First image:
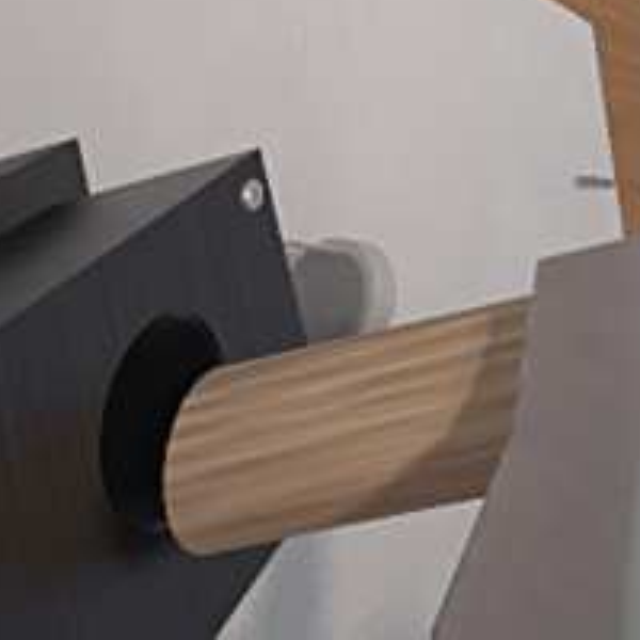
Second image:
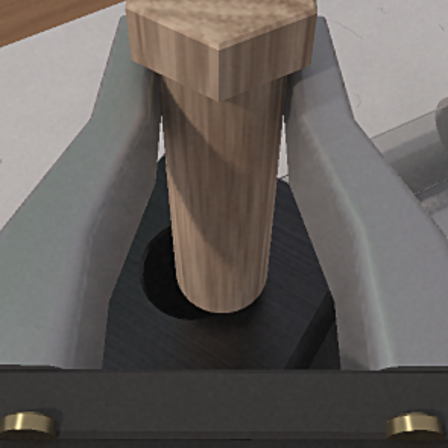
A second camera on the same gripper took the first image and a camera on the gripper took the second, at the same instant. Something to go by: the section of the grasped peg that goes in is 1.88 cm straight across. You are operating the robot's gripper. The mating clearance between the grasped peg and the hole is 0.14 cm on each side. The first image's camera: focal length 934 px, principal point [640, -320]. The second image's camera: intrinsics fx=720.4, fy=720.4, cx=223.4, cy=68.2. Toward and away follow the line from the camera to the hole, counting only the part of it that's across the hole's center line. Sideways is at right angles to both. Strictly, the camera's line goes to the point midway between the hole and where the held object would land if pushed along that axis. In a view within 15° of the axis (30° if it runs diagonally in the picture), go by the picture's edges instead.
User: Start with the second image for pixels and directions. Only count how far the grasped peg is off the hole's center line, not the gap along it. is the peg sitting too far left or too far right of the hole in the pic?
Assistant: too far right
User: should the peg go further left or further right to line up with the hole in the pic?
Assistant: further left
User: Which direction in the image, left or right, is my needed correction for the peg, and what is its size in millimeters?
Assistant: Left, 6 mm
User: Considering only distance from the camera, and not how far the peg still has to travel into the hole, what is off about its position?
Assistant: It is too close to the camera
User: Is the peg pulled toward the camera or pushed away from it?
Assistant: pulled
